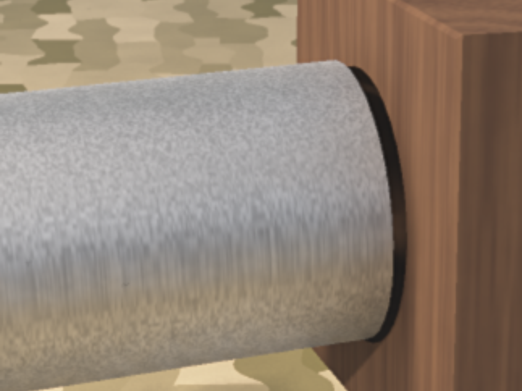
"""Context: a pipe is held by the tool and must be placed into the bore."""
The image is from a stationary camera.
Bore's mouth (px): [360, 204]
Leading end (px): [347, 199]
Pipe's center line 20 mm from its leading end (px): [177, 221]
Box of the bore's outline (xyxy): [319, 66, 406, 343]
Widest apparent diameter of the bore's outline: 277 px
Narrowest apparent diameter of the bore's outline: 84 px
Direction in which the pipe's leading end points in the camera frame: [0.92, -0.11, 0.37]
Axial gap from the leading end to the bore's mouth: 2 mm
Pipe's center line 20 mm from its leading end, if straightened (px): [177, 214]
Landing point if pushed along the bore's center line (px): [367, 197]
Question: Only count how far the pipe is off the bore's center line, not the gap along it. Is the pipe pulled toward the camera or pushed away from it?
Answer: pulled
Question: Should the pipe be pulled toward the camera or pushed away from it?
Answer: pushed
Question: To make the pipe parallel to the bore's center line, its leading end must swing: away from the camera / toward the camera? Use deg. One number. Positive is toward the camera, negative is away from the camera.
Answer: -1.0
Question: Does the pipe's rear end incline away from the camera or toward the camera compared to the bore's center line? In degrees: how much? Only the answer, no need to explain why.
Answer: 1.0° away
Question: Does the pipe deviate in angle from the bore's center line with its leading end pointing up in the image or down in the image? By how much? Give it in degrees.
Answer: 2.3° up
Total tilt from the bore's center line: 2.5°
